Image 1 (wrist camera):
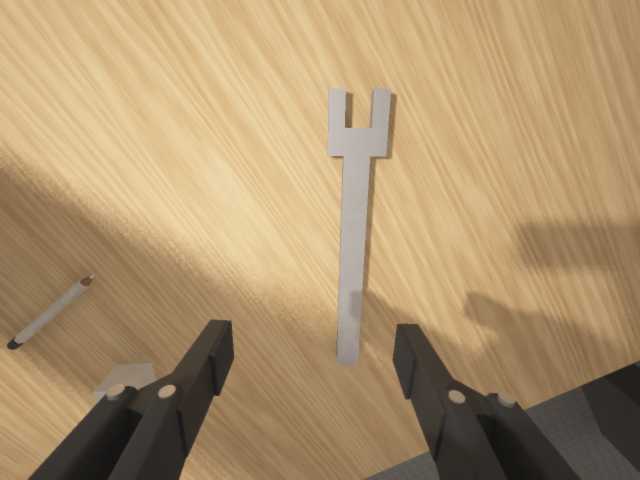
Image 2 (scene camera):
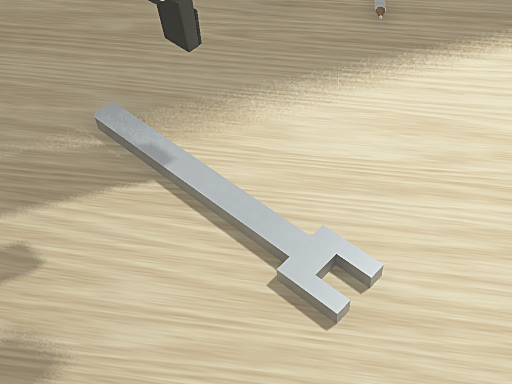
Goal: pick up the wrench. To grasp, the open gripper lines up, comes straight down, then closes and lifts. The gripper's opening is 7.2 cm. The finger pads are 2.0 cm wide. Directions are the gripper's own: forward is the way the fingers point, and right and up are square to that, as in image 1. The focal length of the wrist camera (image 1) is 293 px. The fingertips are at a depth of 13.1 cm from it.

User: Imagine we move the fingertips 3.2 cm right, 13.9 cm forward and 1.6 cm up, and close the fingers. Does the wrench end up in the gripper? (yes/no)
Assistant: yes
